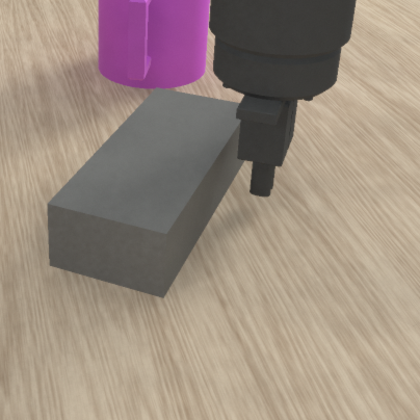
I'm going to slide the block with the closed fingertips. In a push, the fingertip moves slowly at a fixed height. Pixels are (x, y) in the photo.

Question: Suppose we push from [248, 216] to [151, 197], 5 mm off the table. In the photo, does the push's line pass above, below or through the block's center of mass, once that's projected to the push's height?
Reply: Through it

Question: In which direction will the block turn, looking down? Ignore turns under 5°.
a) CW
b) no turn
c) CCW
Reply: b
